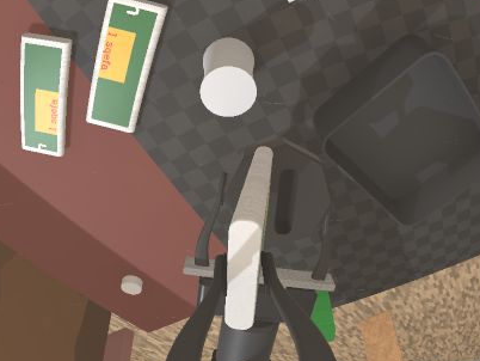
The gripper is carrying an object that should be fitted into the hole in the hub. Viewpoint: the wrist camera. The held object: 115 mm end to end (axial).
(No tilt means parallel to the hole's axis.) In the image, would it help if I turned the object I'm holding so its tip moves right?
No
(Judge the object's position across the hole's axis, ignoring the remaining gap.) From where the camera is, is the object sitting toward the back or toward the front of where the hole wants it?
front
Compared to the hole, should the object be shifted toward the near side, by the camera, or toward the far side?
Toward the far side, 23 mm.
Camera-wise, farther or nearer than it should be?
Nearer
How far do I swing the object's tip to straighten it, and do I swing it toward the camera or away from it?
2°, toward the camera
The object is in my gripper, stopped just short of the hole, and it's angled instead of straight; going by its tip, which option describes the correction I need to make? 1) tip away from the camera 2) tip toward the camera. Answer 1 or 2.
2
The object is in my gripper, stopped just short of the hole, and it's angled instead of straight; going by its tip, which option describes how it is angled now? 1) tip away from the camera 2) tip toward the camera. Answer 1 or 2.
1
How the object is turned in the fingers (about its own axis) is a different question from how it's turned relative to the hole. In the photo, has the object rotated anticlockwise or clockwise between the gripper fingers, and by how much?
It has rotated 6° clockwise between the fingers.
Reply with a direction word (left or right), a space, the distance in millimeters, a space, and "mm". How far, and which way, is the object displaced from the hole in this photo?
left 11 mm
